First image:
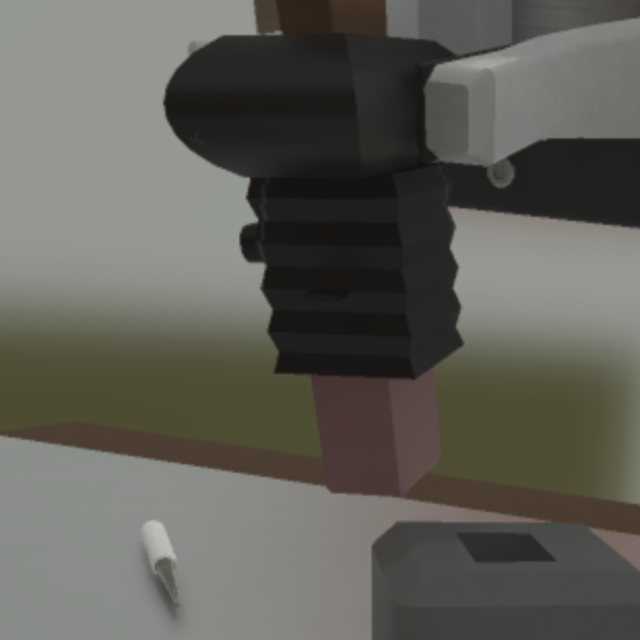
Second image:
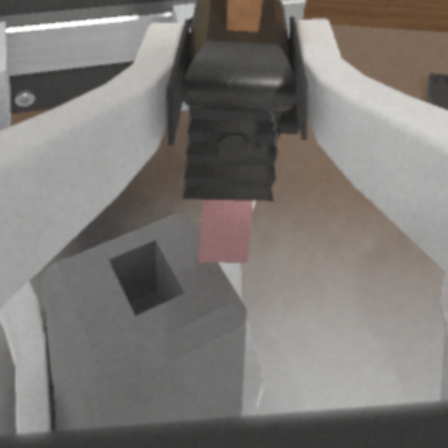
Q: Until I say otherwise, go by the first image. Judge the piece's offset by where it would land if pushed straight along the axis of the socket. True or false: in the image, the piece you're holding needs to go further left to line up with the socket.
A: False
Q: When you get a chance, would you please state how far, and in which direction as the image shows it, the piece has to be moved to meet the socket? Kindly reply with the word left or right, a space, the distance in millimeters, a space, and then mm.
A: right 11.6 mm
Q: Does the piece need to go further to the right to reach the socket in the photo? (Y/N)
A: Y
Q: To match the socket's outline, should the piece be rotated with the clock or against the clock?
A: against
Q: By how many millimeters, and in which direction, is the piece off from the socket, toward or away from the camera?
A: 2.7 mm away from the camera
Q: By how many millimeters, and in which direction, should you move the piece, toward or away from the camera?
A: 2.7 mm toward the camera
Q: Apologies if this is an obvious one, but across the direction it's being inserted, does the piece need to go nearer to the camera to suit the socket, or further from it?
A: nearer
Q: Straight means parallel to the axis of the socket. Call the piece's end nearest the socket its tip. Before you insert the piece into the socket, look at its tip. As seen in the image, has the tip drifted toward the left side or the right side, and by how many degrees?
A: The right side, 6 degrees
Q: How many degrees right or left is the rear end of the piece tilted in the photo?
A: 6° left.
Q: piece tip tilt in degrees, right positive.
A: 6
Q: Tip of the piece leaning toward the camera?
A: No
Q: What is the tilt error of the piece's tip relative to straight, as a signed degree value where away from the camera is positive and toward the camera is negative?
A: +10°
